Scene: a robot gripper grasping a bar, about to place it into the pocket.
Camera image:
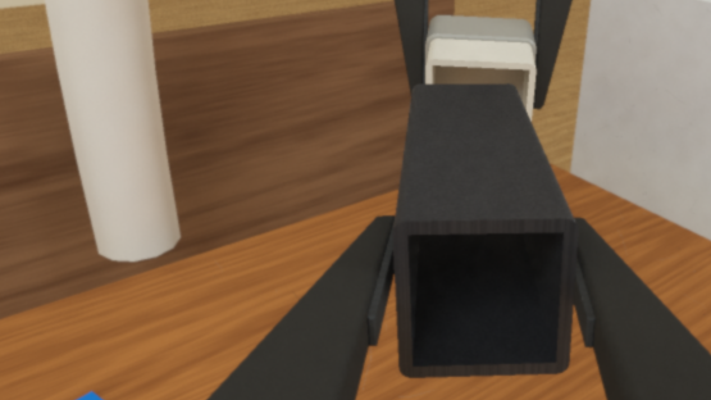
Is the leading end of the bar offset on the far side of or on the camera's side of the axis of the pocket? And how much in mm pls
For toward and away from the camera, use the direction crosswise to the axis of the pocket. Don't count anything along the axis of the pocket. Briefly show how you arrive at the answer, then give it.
Tip at x=464, y=134, pocket at x=478, y=112
Gap along the axis ≈ 30.8 mm
Pushed straight in, it lands at x=466, y=95
Its miss has a component of 17.5 px towards the camera
Scale that way ≈ 2.83 px/mm
Offset = 17.5 / 2.83 = 6.2 mm
Answer: Camera's side, 6.2 mm
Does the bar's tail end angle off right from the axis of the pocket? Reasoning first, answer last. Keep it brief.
Tip at x=464, y=134
50 mm back along its center line: x=472, y=198
If it were straight, that would be at x=461, y=226
The difference has a component of 10.9 px right
At about 4.34 px/mm, that's 10.9 / 4.34 = 2.5 mm
Its tail end leans asin(2.5 / 50) = 3° that way, so its tip points left
Answer: Yes
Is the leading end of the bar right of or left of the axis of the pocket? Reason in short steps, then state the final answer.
Tip at x=464, y=134, pocket at x=478, y=112
Gap along the axis ≈ 30.8 mm
Pushed straight in, it lands at x=466, y=95
Its miss has a component of 13.0 px left
Scale that way ≈ 3.03 px/mm
Offset = 13.0 / 3.03 = 4.3 mm
Answer: Left
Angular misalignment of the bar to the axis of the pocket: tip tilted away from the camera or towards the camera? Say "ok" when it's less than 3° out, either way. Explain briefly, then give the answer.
If it were straight, the bar would be seen about 25° from end-on
It's seen about 17° from end-on
Its tail end leans 25 - 17 = 8° towards the camera, so its tip points away from the camera
Answer: Away
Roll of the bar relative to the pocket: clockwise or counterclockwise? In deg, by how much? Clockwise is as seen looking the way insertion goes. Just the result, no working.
Counterclockwise, 2°
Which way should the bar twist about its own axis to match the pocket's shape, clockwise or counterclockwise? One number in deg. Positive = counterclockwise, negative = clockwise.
-2
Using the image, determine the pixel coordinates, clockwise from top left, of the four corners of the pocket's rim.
x=432, y=65, x=529, y=69, x=522, y=157, x=431, y=153
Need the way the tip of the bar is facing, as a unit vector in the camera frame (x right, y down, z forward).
[-0.06, -0.40, 0.92]
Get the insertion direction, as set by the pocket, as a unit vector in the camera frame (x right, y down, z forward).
[-0.01, -0.53, 0.85]
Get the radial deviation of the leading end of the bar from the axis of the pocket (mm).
7.5 mm
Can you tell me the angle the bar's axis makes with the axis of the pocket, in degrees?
9°
